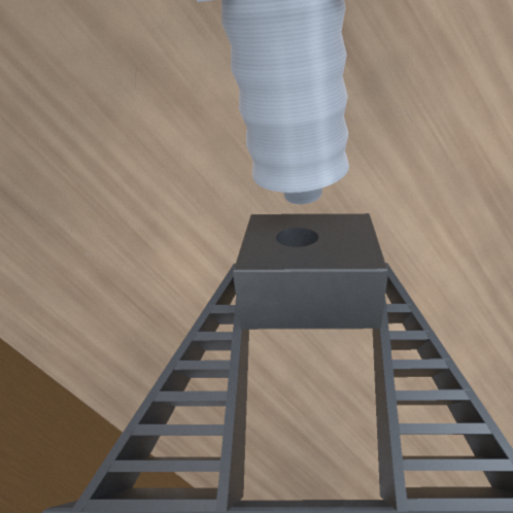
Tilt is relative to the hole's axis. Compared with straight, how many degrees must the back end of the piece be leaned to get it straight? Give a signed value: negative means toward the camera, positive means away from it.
+7°
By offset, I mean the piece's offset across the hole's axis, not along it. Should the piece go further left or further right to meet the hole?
left
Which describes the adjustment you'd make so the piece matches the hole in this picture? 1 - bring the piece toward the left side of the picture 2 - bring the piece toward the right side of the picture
1
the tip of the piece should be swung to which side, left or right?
left
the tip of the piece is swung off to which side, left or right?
right
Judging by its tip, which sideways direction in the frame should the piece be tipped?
Left
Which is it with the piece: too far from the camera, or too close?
Too far from the camera, 3.1 mm.
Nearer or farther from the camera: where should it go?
nearer
